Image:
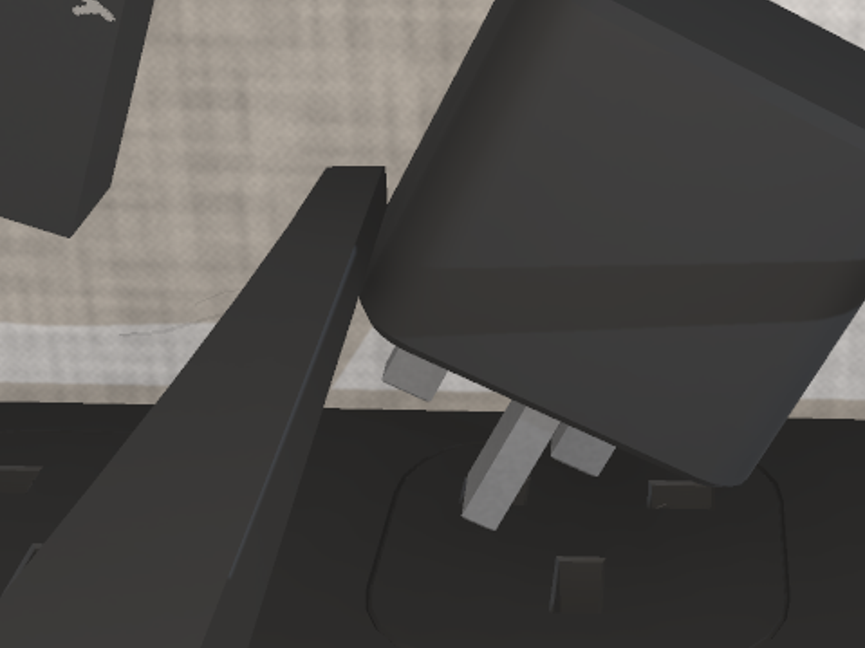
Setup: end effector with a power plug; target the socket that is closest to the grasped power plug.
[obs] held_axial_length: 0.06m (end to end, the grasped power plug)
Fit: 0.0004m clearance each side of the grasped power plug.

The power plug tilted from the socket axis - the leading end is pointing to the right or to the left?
left

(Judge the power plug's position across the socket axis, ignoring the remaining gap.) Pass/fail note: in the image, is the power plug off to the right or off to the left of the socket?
Off to the left

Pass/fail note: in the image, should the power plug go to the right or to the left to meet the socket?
To the right

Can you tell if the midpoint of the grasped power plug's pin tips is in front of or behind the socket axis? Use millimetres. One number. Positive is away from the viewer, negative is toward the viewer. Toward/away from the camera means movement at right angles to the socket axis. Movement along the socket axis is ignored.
5.4

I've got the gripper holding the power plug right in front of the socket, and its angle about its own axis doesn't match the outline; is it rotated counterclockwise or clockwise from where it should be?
It's rotated 2° counterclockwise from where it should be.

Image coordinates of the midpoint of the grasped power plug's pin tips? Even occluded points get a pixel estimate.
x=484, y=467

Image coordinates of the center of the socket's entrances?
x=582, y=541

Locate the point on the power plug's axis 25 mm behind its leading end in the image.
x=586, y=293

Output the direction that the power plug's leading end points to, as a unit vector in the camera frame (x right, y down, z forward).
[-0.47, 0.81, 0.34]

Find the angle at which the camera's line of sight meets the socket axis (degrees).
53 deg

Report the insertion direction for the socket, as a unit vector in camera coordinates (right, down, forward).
[0.00, 0.91, 0.41]

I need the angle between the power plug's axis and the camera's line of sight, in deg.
59 deg

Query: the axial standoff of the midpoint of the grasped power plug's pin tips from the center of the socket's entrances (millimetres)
6.9 mm

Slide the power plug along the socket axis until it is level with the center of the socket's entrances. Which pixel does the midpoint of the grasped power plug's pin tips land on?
x=486, y=517

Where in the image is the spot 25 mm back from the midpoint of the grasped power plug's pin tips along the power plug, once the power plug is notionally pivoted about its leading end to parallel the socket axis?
x=475, y=272

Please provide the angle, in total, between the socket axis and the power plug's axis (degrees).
28 deg
